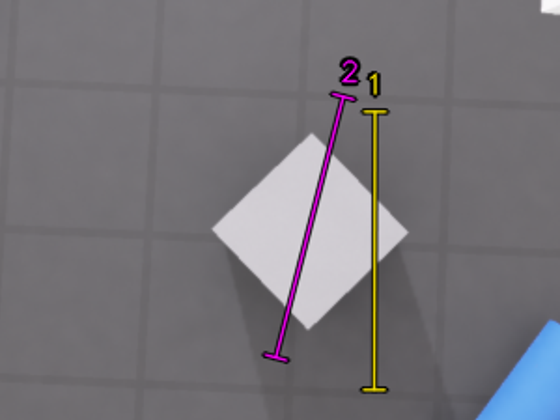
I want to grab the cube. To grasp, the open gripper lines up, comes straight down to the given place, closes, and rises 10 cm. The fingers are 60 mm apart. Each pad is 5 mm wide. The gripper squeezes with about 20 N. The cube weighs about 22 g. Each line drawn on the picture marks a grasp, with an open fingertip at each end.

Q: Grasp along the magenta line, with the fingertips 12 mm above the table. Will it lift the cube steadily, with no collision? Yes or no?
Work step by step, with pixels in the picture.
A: Open fingertips: [275, 357] and [343, 96]
Way in: clear.
The fingers overlap it by 16 mm from their tips.
Width at the pads: 37 mm
Once gripped, the pads press on it about 15° from head-on.
Weight: about 22 g
Center of mass: [309, 232], 0 mm horizontally from the middle of where it's gripped
The pads can hold that.
Answer: Yes
